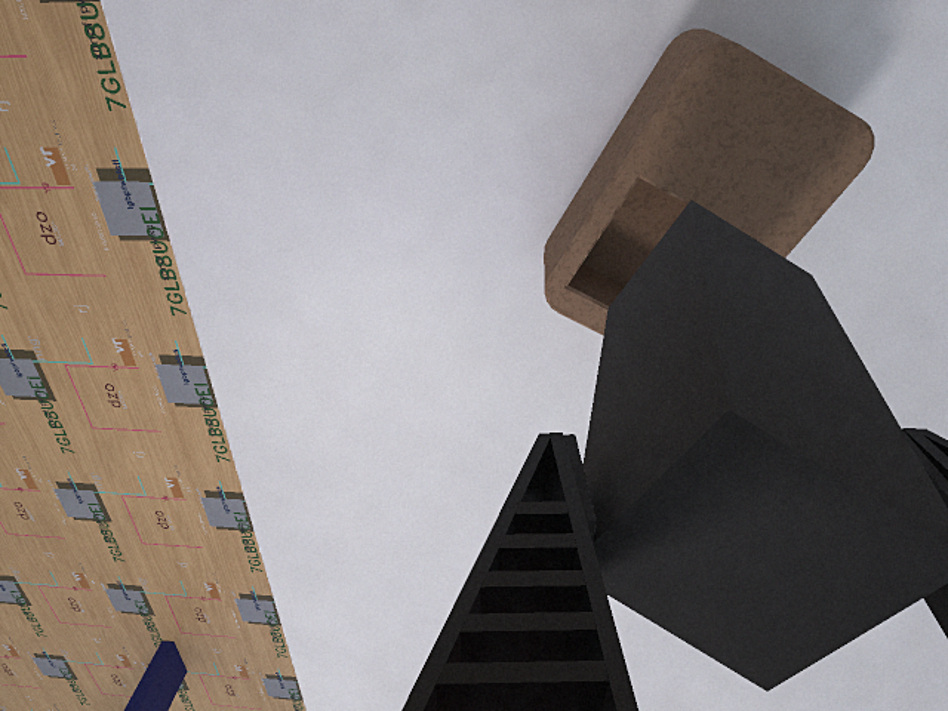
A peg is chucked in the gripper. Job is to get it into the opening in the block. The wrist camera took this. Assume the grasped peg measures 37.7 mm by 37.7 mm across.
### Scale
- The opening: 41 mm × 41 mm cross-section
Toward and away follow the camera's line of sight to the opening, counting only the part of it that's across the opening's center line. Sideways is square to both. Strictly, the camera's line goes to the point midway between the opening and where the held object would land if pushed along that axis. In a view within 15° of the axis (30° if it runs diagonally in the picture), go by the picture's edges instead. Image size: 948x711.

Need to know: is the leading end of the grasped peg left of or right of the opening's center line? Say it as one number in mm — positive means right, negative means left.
9.3

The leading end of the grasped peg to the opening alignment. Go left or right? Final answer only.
left

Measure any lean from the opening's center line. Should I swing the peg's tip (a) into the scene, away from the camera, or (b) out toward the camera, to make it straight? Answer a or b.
b

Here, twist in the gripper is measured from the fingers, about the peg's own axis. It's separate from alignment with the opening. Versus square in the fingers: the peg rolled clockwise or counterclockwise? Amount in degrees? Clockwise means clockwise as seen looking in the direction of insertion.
clockwise, 28°

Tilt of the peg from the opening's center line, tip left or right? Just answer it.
right

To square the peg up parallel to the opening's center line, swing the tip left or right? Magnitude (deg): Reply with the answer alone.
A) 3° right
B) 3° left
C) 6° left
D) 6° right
C

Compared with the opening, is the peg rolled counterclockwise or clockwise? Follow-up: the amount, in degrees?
clockwise, 1°

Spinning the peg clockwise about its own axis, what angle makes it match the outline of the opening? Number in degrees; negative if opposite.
-1
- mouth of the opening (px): (656, 264)
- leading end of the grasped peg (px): (704, 292)
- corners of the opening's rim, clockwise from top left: (640, 178), (751, 240), (670, 338), (567, 286)
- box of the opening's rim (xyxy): [567, 178, 751, 338]
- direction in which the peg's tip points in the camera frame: [0.26, -0.47, 0.84]
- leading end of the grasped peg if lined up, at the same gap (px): (672, 307)
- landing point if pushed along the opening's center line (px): (684, 250)
